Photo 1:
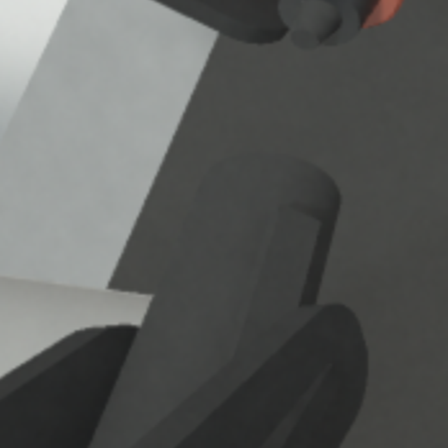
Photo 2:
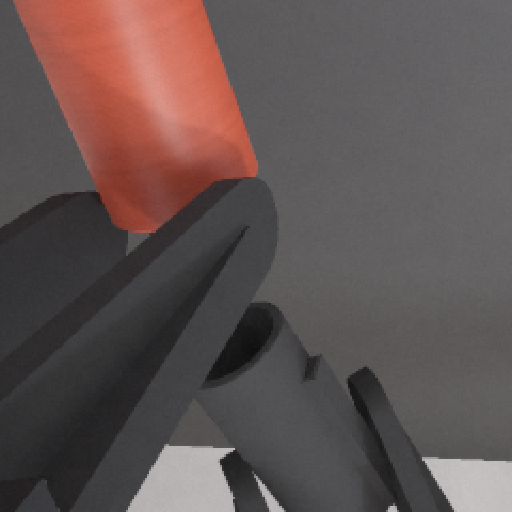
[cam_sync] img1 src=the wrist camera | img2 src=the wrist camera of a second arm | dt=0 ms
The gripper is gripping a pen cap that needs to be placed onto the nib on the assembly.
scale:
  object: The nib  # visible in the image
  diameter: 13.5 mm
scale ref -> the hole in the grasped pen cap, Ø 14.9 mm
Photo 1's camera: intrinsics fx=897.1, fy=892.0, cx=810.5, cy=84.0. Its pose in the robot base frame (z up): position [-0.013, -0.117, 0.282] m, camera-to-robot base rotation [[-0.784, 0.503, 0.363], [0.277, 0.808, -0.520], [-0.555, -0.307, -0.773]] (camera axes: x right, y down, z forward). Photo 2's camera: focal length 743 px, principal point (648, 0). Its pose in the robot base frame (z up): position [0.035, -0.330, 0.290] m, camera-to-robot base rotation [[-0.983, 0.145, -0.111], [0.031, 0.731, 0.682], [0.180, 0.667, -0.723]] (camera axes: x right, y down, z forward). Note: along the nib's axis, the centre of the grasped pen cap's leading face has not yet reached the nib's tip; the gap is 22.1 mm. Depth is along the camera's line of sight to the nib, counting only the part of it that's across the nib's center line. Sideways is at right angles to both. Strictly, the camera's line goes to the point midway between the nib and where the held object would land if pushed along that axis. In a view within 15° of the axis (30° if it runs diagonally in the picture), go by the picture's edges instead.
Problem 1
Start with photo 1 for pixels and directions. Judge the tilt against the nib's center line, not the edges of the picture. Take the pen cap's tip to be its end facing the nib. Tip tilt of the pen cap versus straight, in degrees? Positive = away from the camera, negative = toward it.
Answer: +6°

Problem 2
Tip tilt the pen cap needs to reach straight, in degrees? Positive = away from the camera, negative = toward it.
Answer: -6°

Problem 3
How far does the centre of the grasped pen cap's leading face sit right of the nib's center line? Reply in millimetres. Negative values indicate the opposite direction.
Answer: 6.8

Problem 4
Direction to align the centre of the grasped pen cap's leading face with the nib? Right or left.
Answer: Left
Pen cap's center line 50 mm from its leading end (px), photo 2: (338, 492)
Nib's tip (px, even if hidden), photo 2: (220, 273)
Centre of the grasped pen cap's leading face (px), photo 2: (231, 342)
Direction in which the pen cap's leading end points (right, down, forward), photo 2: [-0.20, -0.86, -0.47]
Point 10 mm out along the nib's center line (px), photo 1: (279, 80)

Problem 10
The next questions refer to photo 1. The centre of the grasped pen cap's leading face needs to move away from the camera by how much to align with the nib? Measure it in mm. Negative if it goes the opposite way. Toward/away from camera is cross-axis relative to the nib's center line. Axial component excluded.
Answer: -9.6

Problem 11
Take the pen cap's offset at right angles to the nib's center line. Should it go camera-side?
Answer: Yes.
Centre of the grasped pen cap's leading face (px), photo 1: (272, 195)
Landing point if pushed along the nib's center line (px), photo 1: (326, 97)
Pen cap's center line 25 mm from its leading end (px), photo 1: (225, 338)
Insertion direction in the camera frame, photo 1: [-0.06, -0.64, 0.76]
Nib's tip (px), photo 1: (304, 40)
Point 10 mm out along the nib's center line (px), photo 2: (239, 320)
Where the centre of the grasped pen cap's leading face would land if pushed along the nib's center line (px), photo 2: (192, 246)

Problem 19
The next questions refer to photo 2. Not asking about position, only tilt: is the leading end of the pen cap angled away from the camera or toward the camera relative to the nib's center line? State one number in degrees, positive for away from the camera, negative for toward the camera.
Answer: -1
